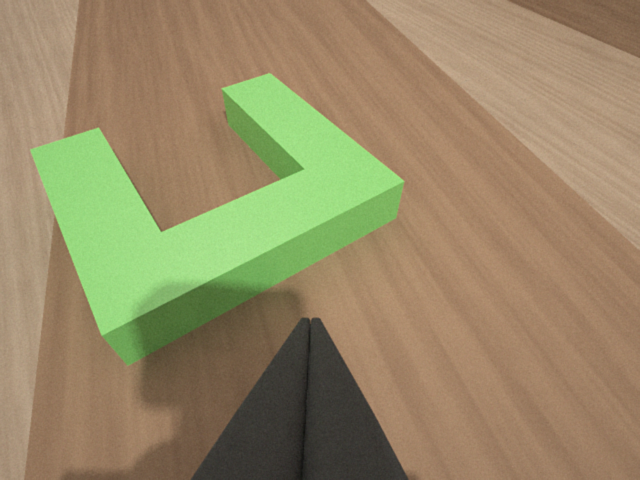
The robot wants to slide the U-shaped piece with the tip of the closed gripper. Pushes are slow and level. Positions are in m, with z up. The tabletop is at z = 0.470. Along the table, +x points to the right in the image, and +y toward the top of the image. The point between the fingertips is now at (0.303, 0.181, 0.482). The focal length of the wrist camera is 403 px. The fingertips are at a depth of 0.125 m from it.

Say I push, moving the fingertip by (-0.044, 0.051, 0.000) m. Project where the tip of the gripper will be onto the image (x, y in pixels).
(199, 212)

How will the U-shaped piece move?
It slides, and turns clockwise by about 15° (seen from above).

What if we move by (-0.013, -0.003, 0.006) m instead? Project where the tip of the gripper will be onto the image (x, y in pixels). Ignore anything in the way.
(266, 330)

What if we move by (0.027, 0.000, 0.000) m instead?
(396, 332)
